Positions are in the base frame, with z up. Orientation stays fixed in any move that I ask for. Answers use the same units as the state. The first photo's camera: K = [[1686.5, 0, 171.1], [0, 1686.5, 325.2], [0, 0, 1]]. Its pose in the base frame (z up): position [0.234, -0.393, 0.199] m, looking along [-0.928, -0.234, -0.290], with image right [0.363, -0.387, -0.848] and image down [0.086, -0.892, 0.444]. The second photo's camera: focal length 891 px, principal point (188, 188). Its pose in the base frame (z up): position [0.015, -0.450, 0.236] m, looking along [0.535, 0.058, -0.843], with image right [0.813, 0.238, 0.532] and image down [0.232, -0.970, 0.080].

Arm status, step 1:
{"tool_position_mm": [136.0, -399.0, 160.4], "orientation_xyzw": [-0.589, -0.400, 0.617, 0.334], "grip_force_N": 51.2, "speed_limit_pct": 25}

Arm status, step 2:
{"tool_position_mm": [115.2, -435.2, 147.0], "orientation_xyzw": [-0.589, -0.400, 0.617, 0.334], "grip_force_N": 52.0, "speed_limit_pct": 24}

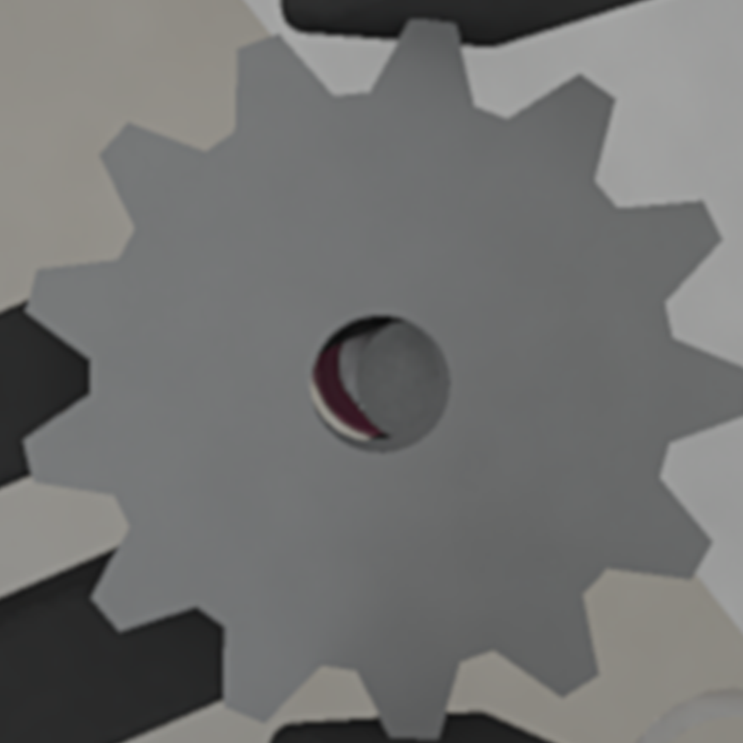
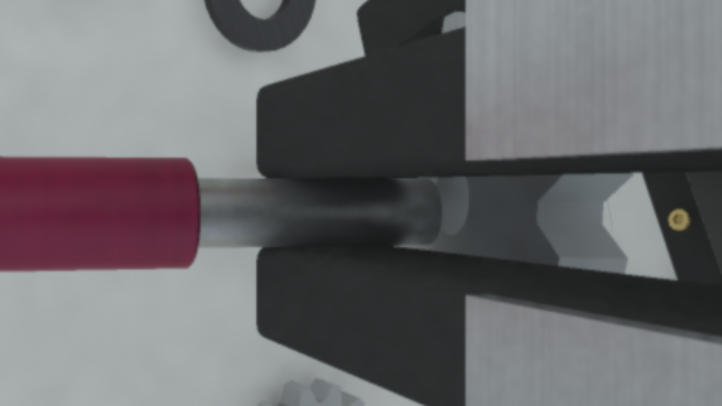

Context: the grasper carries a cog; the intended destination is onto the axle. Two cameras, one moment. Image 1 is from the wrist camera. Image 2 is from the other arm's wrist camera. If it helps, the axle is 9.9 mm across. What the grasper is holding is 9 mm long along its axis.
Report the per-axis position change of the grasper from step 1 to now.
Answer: [-20.8, -36.2, -13.4]

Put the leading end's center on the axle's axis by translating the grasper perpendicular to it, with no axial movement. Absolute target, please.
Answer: [116.8, -437.0, 144.2]
